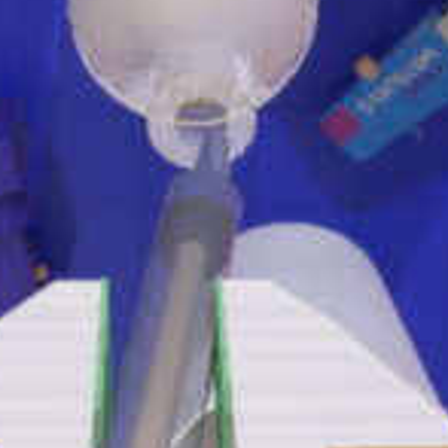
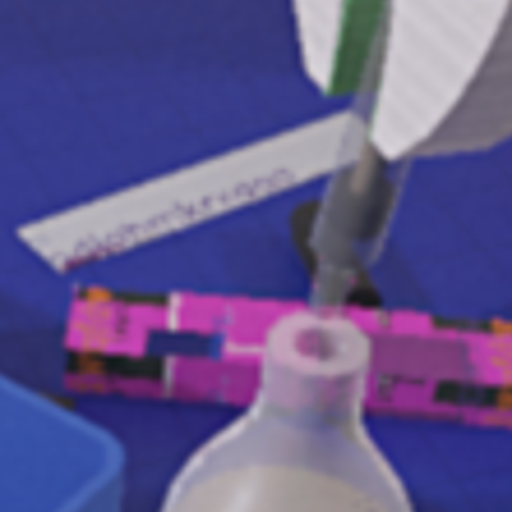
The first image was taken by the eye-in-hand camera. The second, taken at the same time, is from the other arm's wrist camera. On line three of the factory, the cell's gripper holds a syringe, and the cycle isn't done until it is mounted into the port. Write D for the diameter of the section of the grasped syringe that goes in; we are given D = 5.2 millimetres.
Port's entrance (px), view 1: [201, 122]
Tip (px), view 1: [215, 146]
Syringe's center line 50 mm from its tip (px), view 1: [157, 414]
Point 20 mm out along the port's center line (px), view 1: [207, 202]
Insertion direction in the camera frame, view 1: [-0.01, -0.52, 0.85]
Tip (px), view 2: [323, 310]
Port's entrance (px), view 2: [318, 343]
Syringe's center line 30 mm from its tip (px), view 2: [376, 150]
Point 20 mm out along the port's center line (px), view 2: [336, 230]
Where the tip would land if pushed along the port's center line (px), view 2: [319, 335]
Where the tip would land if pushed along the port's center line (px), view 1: [214, 129]
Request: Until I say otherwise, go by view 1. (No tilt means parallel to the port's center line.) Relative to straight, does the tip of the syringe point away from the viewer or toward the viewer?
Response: toward
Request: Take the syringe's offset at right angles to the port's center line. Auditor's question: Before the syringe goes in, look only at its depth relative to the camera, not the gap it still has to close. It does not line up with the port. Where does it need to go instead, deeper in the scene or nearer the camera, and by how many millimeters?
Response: Nearer the camera, 1.2 mm
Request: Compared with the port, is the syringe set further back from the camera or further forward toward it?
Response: Further back
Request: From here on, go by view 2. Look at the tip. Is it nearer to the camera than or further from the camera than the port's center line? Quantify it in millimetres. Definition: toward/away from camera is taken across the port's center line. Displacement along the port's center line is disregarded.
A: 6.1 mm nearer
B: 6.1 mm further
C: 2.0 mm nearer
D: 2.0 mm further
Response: D
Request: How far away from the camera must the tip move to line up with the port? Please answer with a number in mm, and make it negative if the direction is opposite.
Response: -2.0
